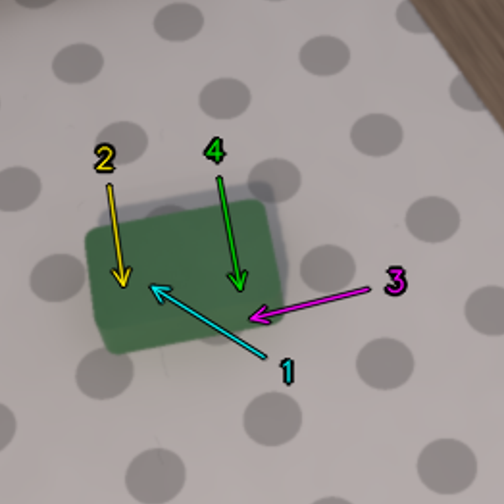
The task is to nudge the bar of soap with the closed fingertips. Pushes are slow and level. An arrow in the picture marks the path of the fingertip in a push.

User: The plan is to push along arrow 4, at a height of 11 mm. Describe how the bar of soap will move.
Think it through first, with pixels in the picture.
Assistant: The push goes from [219, 178] to [240, 288].
In the picture, it goes mostly down.
The center of mass is at [185, 276].
The push's line passes right of the center of mass.
Pushing down, right of the center of mass, turns it clockwise.
Answer: It slides, and turns clockwise by about 25° (seen from above).
